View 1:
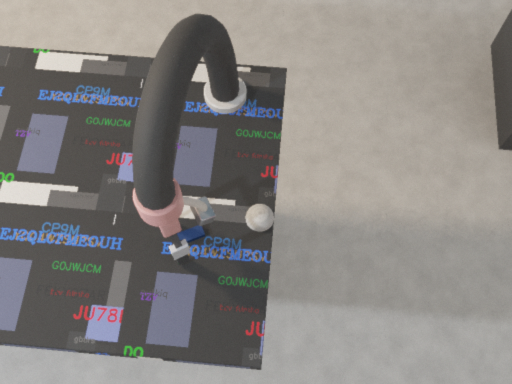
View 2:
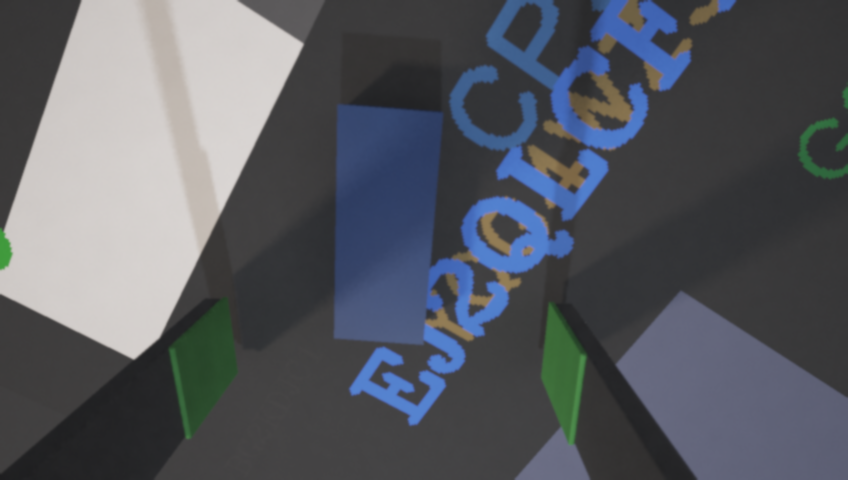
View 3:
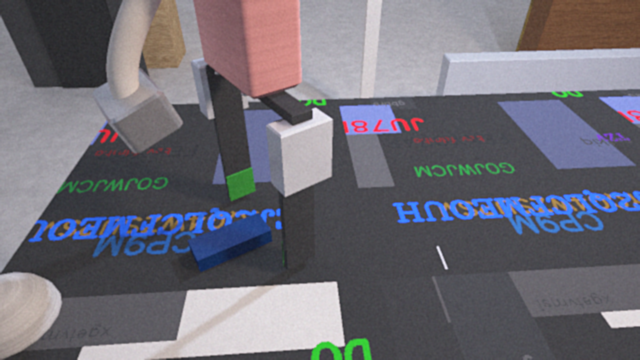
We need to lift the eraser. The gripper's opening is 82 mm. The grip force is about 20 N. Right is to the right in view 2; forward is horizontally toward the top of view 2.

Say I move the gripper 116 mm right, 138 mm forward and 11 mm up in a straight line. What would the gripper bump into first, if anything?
The eraser
